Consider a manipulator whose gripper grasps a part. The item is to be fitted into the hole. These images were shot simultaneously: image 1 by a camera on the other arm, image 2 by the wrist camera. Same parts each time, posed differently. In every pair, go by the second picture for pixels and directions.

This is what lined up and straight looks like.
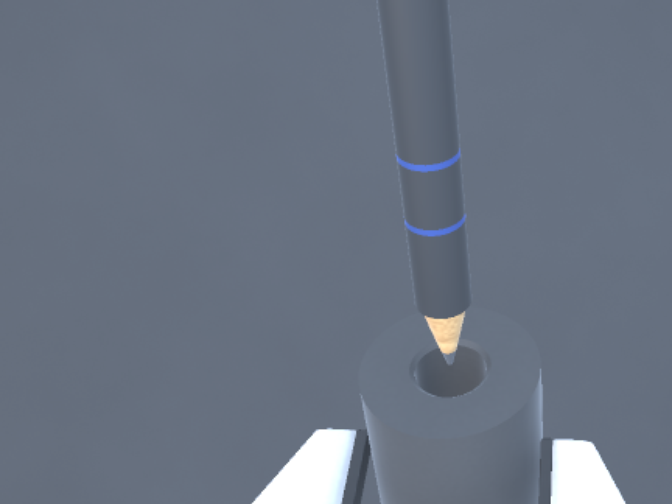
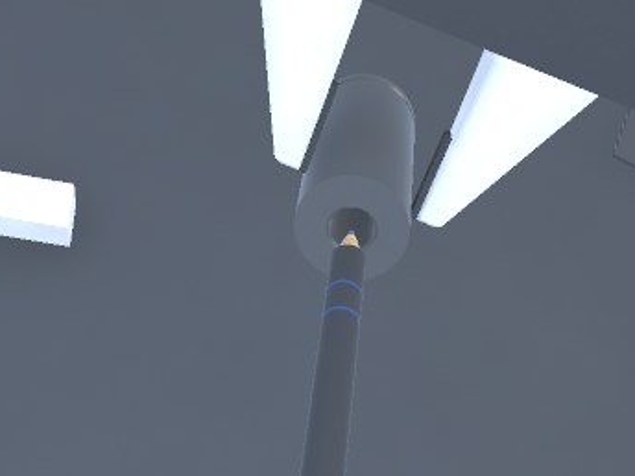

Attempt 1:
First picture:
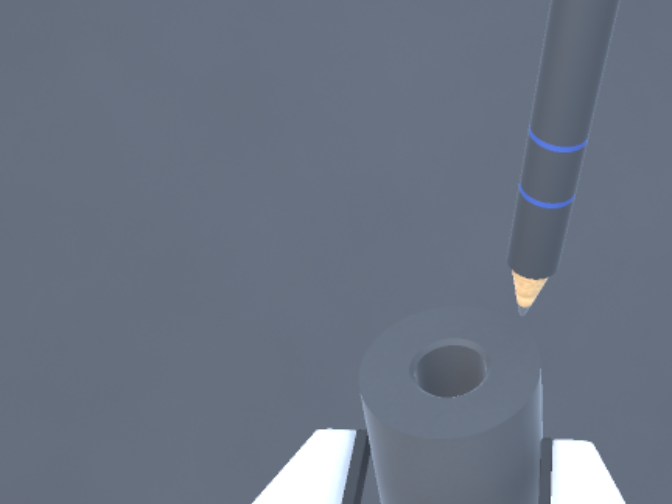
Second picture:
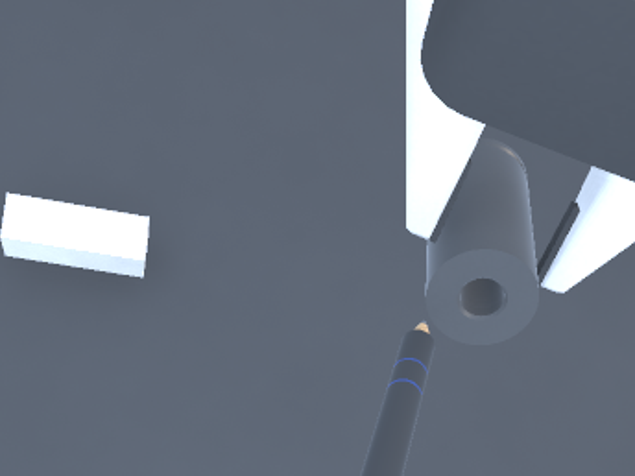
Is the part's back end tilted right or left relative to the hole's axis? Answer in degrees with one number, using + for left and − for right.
6
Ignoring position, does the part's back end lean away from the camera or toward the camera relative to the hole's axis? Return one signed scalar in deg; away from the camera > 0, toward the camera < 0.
-10
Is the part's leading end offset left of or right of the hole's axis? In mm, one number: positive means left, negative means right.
12.4
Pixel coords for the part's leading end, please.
(424, 322)
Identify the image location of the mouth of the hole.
(482, 299)
